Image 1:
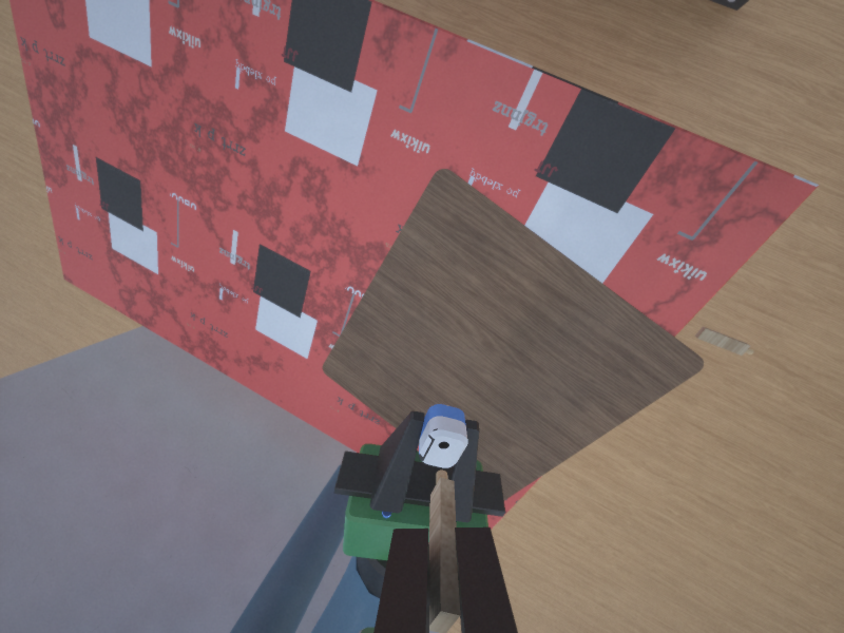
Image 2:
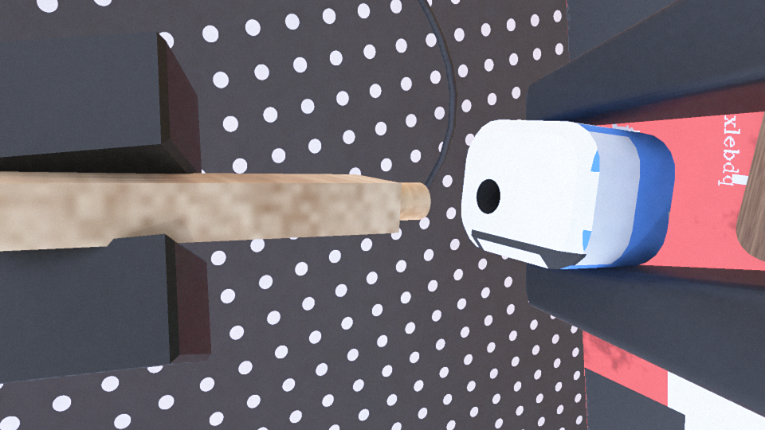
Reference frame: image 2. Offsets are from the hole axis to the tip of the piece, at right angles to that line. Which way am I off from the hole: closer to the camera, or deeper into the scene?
Closer to the camera.
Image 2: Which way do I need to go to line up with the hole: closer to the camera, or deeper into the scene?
Deeper into the scene.
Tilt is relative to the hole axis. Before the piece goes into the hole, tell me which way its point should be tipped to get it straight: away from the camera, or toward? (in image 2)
Away
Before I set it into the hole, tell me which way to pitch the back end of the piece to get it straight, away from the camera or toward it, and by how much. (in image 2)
Toward the camera by 3°
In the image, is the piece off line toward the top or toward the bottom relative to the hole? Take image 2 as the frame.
Toward the bottom
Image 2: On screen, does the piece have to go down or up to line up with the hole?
Up
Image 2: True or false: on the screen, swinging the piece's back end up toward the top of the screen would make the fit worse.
False
